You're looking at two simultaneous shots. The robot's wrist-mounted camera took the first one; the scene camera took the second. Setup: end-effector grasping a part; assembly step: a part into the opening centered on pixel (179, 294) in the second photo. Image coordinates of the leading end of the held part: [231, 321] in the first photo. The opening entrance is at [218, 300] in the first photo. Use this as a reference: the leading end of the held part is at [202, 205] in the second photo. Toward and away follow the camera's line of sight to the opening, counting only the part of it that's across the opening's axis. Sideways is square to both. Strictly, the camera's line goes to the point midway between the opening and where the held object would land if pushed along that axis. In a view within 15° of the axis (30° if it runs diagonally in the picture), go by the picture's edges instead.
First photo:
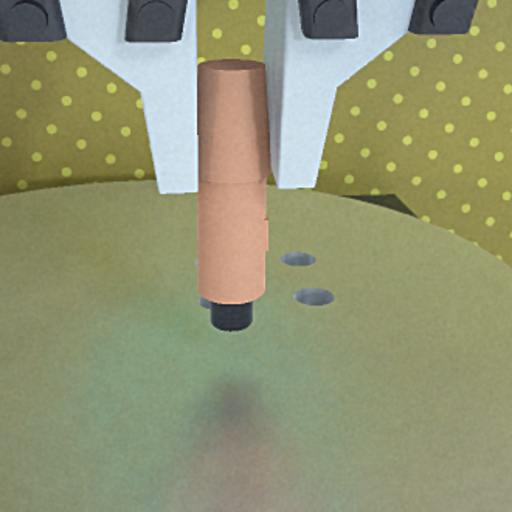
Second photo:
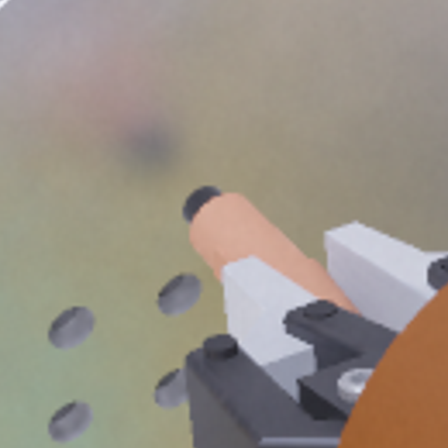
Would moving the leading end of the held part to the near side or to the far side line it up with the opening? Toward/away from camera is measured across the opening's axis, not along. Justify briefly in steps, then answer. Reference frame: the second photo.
The second photo: tip at [202, 205], opening at [179, 294]
The first photo: tip at [231, 321], opening at [218, 300]
Let g be the gap along the axis, d the offset away from the second photo's camera, and s the offset to the right in the second photo
s ≈ 11.6 mm
In the second photo it looks -7.8 mm out along the axis: 0.73 g + 0.69 d - 0.01 s = -7.8
In the first photo it looks 2.1 mm across the axis (right is positive): -0.61 d - 0.79 s = 2.1
Solving: g = 6.9 mm, d = -18.5 mm
Final answer: Far side

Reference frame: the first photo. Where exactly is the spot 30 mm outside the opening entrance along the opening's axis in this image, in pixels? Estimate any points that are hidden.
[217, 149]

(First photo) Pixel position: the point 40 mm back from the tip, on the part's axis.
[231, 76]

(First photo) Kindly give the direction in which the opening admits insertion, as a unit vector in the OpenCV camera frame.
[0.00, 0.97, 0.22]

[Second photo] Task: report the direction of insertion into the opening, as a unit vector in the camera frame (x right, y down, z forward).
[-0.49, -0.53, 0.69]

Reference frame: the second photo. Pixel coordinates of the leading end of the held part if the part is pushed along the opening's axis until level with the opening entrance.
[180, 181]

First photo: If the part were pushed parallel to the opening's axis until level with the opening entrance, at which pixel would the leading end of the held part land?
[231, 359]

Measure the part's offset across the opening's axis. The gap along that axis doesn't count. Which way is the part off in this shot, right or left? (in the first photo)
It's off to the right.

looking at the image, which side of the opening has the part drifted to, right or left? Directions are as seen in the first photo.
right
